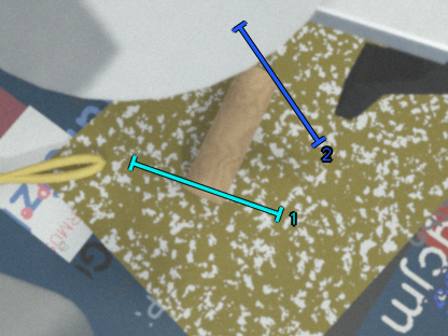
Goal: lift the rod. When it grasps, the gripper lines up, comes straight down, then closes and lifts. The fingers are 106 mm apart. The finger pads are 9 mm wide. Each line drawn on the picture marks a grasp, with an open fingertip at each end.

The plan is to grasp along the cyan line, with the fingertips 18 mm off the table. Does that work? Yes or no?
Yes
